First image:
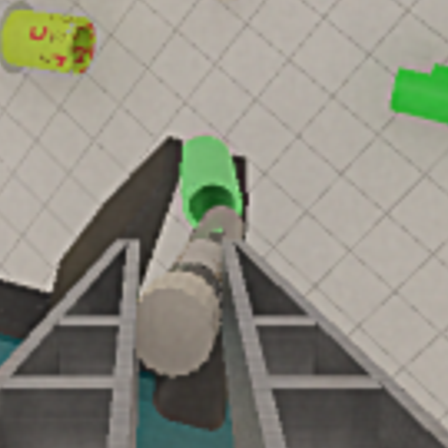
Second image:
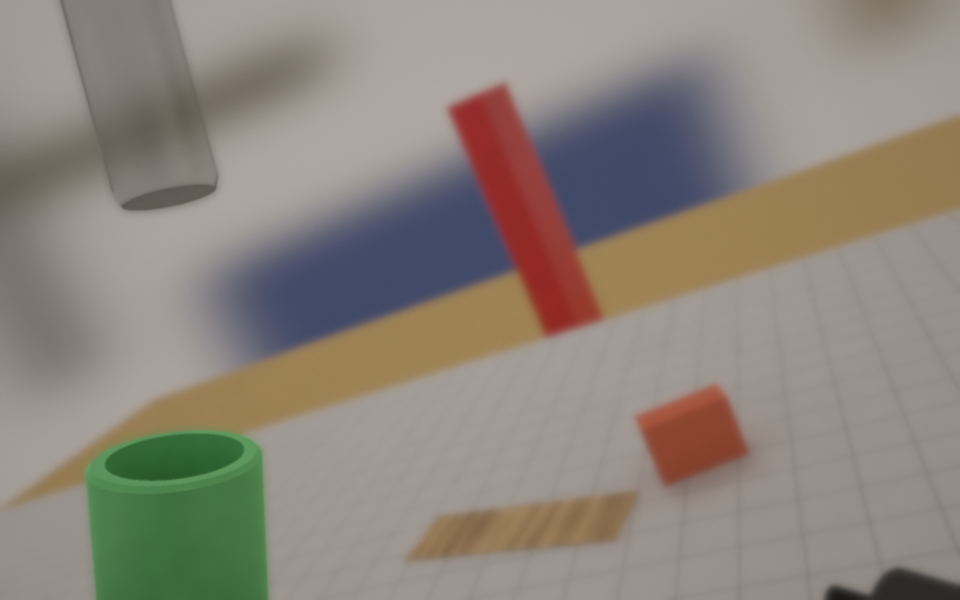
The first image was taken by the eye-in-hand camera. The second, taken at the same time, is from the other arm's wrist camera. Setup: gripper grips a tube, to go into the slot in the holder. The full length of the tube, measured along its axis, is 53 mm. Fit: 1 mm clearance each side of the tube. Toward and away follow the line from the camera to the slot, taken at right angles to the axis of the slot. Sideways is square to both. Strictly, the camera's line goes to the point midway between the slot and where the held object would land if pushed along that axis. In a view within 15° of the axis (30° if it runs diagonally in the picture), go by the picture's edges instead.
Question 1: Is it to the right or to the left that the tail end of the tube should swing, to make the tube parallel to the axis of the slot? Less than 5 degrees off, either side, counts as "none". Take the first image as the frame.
right
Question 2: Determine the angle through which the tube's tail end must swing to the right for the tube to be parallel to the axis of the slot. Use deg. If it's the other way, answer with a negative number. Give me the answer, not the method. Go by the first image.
9
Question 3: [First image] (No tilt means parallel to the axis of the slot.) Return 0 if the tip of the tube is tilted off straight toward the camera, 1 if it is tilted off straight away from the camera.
1
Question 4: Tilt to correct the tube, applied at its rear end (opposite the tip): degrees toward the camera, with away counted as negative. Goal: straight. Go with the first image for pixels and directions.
-17°
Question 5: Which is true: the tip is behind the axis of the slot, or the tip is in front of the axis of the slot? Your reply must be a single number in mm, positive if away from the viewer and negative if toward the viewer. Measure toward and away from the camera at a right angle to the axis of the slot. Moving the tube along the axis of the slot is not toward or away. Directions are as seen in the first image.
-5.3
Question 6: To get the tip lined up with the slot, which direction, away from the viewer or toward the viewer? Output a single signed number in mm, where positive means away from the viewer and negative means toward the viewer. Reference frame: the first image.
5.3
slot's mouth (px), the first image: (212, 206)
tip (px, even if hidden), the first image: (222, 227)
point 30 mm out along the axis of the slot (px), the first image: (224, 286)
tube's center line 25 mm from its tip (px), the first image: (204, 264)
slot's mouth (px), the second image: (176, 455)
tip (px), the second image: (169, 198)
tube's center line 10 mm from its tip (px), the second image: (136, 76)
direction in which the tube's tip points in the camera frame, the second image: [0.27, 0.96, -0.01]
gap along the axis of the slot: 19.3 mm
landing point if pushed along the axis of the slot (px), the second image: (184, 432)
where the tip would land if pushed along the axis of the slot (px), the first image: (214, 182)
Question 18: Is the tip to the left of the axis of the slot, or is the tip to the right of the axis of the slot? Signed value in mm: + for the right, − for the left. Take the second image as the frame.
0.7
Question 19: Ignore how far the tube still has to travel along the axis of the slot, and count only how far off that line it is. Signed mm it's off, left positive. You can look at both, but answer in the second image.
-0.7 mm
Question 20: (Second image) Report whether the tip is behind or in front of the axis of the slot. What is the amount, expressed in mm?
5.4 mm behind
